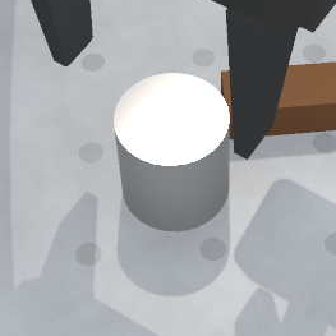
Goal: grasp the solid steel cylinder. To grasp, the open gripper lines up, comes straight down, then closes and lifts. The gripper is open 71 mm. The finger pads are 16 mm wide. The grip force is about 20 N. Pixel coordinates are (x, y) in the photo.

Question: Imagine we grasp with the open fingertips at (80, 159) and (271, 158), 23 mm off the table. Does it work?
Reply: Yes.
